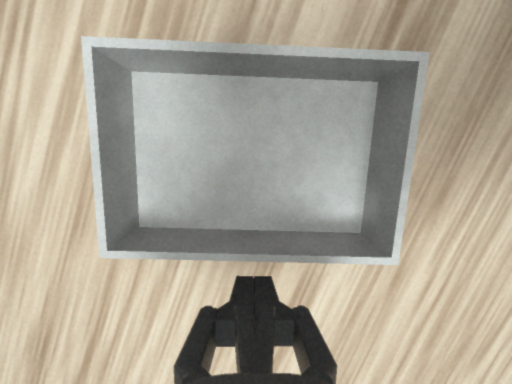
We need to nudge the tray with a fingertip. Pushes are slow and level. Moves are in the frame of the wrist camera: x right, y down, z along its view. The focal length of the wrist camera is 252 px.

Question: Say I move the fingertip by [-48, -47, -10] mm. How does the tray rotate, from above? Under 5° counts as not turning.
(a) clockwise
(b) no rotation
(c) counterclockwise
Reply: a
